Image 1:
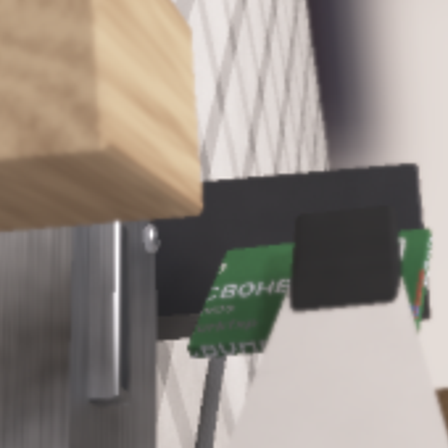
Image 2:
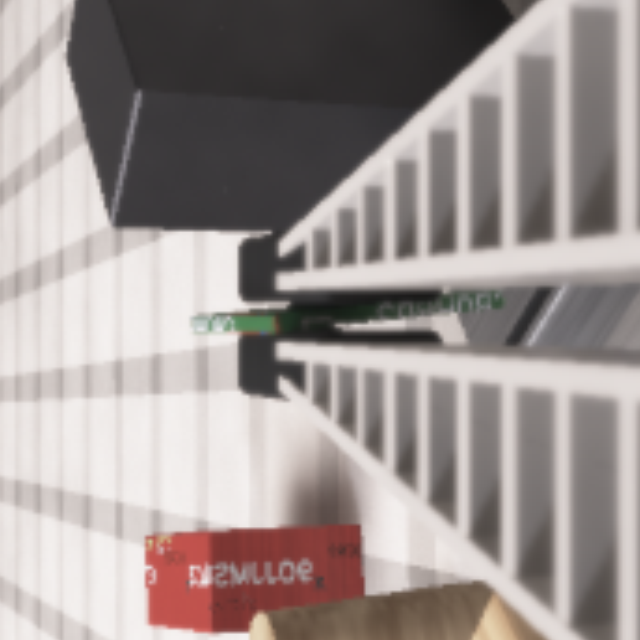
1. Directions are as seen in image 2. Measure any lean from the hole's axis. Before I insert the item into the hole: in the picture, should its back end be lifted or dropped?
Lifted
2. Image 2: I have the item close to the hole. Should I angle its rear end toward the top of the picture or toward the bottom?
Top
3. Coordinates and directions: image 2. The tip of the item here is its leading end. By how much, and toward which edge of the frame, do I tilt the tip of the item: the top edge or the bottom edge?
6.1° toward the bottom edge
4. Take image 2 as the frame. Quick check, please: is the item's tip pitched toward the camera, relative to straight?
No
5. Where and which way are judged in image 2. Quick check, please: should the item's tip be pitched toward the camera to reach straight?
Yes
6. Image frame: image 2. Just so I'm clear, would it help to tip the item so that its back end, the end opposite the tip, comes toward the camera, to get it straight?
No
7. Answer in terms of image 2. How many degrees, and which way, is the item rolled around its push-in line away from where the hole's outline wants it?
39.7° clockwise.
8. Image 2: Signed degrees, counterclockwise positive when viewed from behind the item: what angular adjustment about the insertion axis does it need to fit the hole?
+39.7
